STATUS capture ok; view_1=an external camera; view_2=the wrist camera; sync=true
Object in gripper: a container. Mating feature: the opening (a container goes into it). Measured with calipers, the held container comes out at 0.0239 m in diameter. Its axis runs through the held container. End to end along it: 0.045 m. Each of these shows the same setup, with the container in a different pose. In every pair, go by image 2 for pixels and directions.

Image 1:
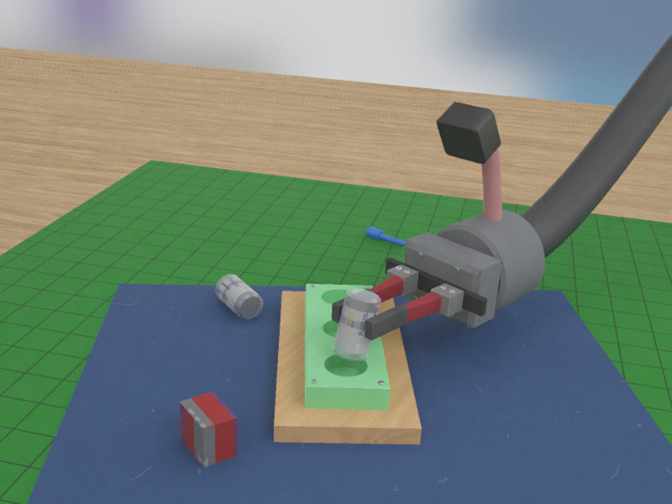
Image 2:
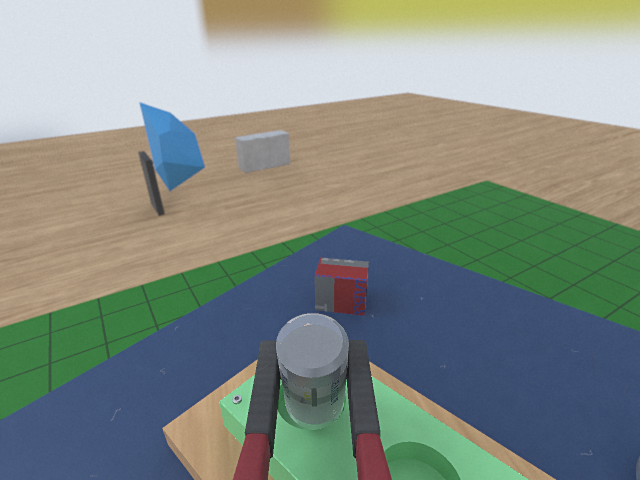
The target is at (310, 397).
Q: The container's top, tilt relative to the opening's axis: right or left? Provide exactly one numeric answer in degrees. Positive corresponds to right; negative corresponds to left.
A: -1
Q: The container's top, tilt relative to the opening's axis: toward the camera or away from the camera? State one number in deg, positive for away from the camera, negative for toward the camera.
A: -14
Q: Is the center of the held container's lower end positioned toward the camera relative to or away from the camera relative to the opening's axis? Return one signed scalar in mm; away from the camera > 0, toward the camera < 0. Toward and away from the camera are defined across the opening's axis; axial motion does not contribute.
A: -5.0

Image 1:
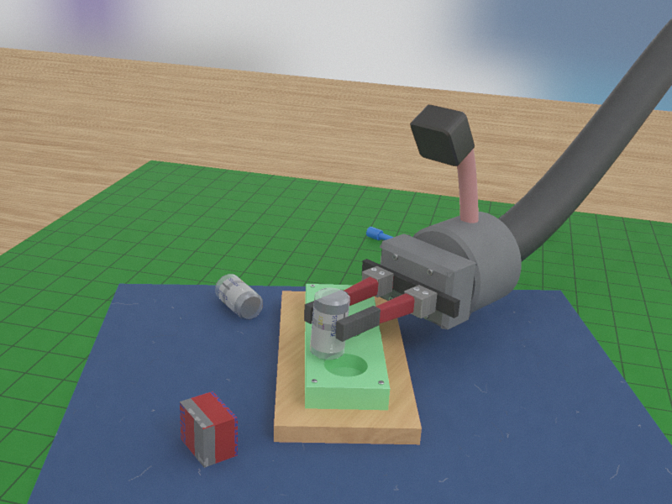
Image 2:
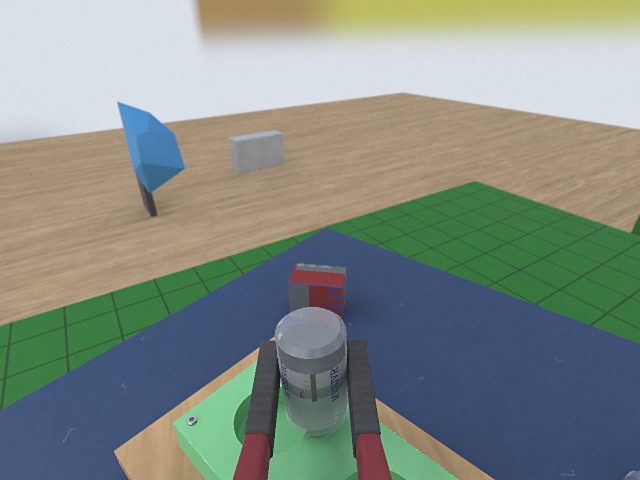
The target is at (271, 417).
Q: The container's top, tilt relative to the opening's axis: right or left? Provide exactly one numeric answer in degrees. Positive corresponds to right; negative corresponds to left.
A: -2
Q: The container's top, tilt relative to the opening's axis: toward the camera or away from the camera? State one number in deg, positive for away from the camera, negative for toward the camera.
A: -1

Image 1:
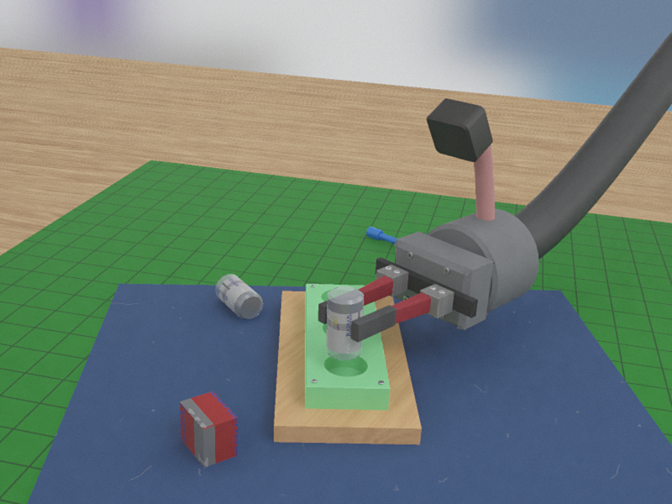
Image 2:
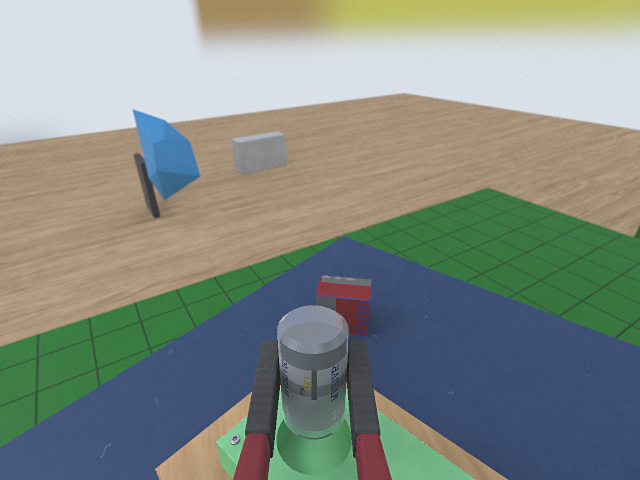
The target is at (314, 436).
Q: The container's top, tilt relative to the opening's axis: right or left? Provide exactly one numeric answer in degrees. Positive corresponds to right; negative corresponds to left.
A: 0
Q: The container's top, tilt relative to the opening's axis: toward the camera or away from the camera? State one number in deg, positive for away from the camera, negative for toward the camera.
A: 2
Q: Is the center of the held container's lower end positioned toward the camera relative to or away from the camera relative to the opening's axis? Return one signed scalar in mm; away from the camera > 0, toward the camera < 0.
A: 2.4
